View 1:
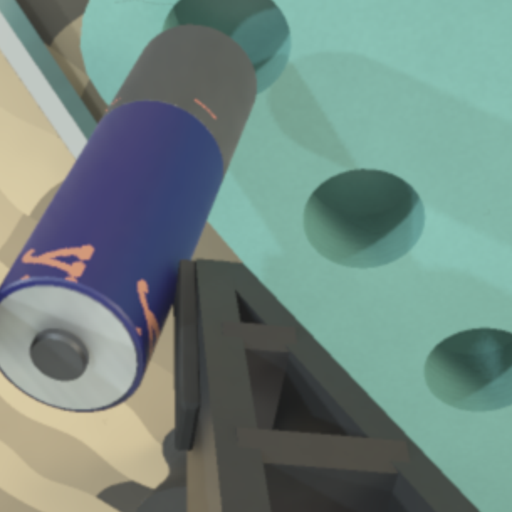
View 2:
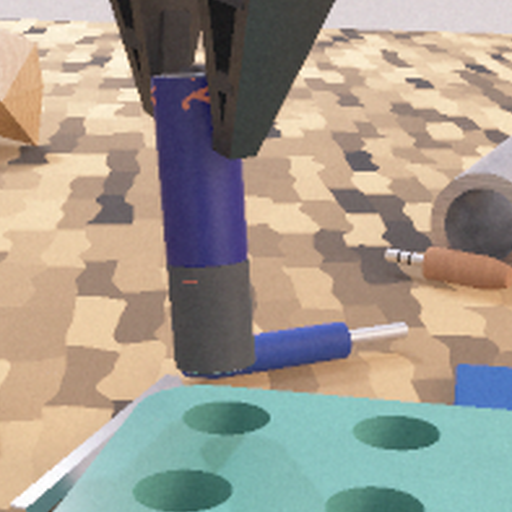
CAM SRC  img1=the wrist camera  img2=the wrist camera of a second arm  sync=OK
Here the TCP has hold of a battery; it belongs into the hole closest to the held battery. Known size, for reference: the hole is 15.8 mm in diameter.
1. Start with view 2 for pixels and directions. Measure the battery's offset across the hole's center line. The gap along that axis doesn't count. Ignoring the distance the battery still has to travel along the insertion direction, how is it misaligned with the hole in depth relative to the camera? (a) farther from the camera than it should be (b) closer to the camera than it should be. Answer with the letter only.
a
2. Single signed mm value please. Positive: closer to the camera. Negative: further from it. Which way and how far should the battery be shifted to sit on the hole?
2
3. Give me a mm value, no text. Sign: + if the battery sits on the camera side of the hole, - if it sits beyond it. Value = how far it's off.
-2
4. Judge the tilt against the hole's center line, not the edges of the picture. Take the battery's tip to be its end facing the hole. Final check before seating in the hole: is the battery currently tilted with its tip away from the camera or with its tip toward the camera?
It is tilted with its tip 6.5° toward the camera.
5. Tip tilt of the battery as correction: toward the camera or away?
As correction, the tip should be tilted 6.5° away from the camera.
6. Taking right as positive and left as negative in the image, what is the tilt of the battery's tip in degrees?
3.9°
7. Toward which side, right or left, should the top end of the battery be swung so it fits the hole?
right
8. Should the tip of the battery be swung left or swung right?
It should be swung left.
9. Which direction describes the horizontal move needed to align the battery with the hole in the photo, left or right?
Right
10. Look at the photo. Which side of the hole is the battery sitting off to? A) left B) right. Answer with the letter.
A
